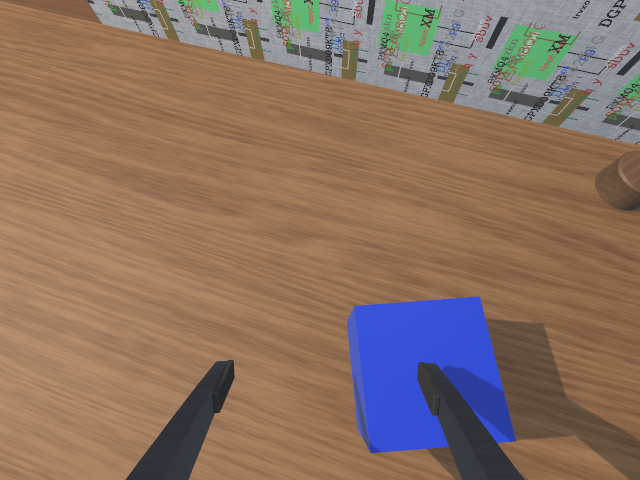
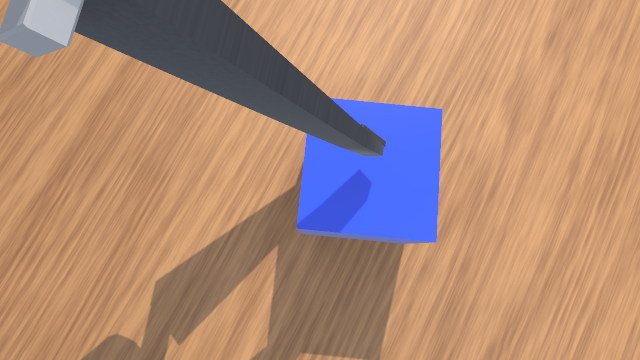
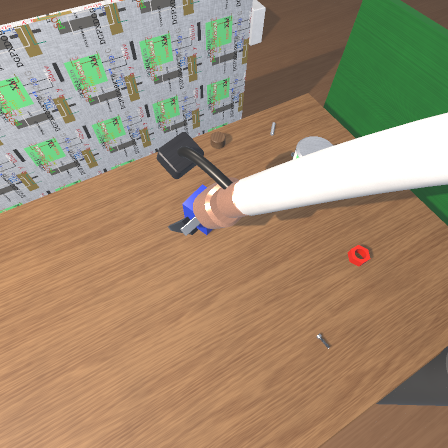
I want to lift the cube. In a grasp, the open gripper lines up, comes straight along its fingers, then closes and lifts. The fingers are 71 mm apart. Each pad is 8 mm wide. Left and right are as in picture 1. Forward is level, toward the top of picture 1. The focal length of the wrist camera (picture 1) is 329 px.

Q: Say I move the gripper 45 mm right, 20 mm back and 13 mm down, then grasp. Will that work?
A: Yes

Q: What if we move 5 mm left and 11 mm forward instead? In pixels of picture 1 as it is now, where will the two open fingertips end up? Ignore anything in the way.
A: (225, 339) and (403, 341)

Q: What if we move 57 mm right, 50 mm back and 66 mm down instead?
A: (368, 472) and (507, 474)

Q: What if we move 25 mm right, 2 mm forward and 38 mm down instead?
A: (304, 363) and (447, 365)

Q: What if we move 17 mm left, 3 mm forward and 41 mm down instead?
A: (222, 362) and (362, 364)
